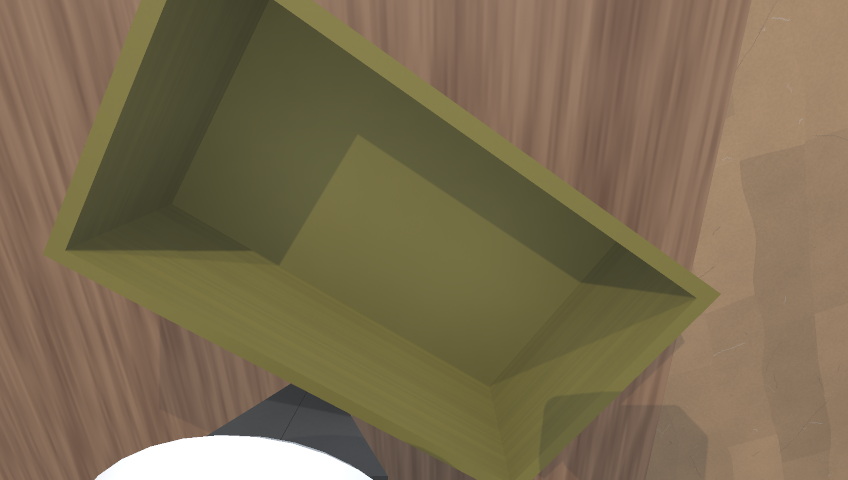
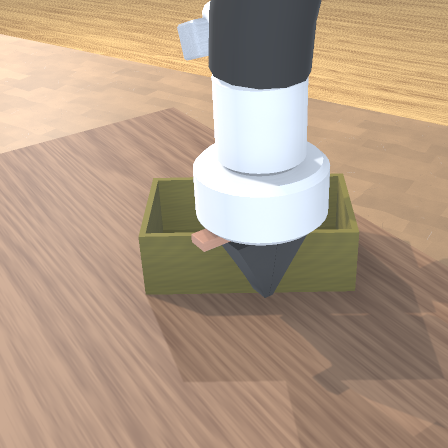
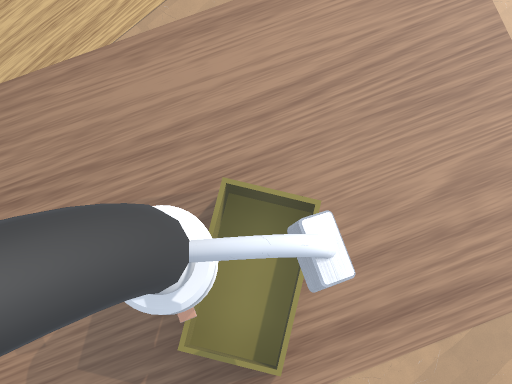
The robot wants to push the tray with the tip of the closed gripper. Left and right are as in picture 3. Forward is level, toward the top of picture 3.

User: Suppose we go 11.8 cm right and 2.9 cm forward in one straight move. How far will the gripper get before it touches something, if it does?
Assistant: About 0.1 cm
